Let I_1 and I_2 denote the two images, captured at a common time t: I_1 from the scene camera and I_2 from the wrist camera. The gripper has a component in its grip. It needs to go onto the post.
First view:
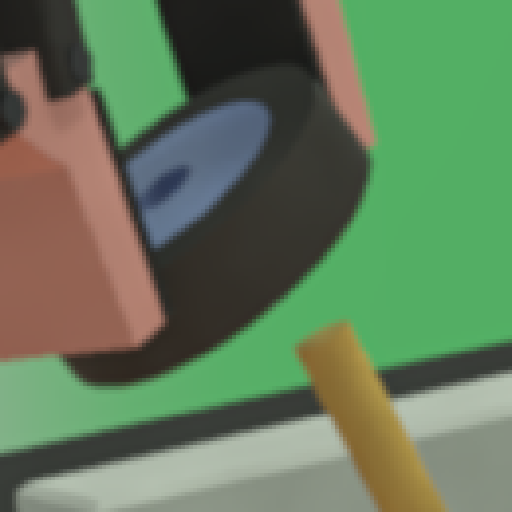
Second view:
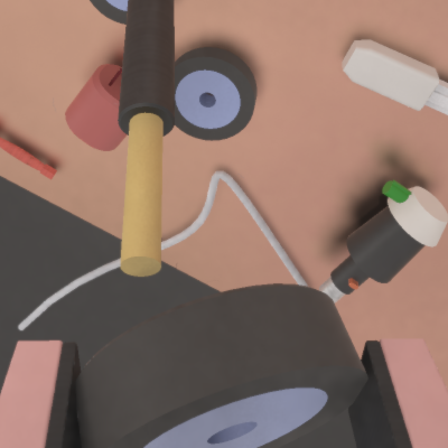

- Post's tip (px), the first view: x=321, y=335
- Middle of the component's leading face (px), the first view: x=222, y=264
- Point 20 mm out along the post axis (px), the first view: x=248, y=195
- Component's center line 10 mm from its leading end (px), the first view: x=175, y=203
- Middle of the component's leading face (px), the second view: x=208, y=351
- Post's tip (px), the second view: x=140, y=266
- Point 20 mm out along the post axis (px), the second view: x=136, y=381
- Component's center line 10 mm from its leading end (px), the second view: x=227, y=415
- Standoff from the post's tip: 15.4 mm
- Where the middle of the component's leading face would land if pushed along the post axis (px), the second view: x=204, y=265
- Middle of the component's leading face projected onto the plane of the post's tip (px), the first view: x=280, y=374
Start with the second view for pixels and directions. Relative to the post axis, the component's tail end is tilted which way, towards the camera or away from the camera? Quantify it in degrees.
Away, 1 degree
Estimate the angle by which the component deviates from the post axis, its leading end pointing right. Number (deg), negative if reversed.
-15
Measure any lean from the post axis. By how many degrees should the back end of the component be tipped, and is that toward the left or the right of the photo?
15°, toward the left.
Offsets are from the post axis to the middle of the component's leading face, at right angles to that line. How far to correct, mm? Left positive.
12.0 mm
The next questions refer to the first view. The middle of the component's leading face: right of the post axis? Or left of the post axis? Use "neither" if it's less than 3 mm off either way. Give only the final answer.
Left
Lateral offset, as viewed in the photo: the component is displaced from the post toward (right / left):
Left
